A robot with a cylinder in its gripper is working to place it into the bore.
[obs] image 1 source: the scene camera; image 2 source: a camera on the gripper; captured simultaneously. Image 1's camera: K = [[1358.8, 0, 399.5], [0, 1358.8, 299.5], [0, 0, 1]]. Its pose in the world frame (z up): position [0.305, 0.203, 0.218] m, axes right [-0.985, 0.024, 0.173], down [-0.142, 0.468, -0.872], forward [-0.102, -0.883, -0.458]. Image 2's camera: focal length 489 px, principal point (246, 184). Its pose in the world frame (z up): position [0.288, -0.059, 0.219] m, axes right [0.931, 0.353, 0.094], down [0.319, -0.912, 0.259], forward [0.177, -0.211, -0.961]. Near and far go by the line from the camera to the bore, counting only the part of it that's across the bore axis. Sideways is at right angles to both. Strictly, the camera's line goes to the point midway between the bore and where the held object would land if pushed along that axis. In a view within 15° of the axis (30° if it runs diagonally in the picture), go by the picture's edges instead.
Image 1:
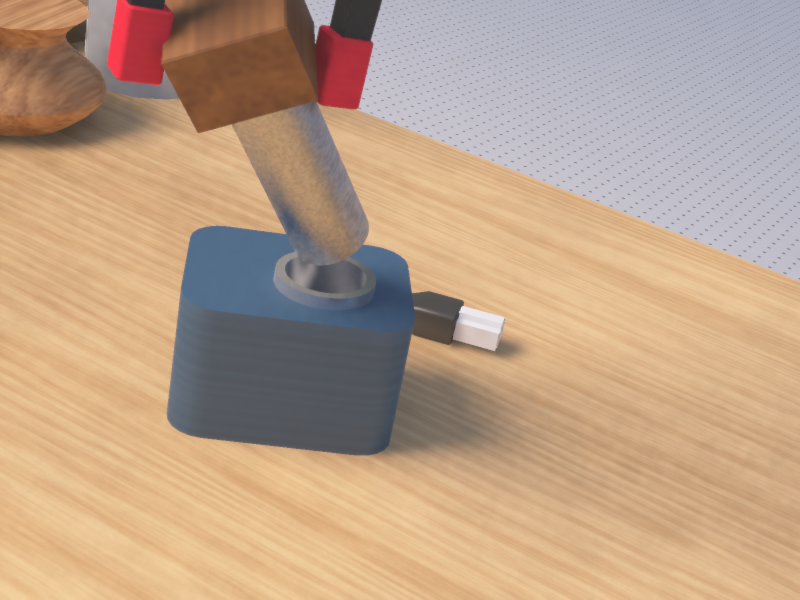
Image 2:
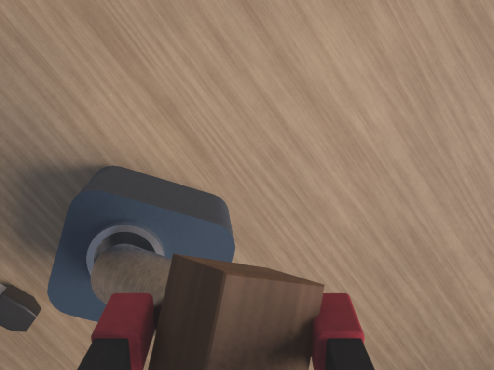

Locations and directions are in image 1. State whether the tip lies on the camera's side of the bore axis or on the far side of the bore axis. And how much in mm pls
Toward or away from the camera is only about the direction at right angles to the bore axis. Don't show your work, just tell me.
camera's side, 0.1 mm

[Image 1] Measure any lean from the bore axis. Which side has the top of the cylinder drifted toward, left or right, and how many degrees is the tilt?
Left, 25°

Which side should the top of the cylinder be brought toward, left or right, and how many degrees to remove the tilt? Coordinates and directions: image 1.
Right, 25°

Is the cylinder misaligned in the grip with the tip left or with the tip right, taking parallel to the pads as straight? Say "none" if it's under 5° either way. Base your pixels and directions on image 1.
right

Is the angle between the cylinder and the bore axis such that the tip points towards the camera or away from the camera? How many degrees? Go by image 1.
away, 23°

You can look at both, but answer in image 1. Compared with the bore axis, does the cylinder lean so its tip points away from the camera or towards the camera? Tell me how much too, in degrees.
away, 23°
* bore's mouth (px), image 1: (326, 273)
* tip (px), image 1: (331, 235)
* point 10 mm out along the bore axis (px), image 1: (331, 242)
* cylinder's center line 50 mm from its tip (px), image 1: (269, 102)
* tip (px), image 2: (121, 274)
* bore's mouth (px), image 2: (125, 260)
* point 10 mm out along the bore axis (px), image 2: (121, 272)
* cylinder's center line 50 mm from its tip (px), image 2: (194, 311)
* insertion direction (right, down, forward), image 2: [-0.09, -0.26, 0.96]
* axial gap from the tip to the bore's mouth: 12.0 mm
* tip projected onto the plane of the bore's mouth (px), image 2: (126, 260)
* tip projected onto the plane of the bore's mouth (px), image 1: (325, 273)
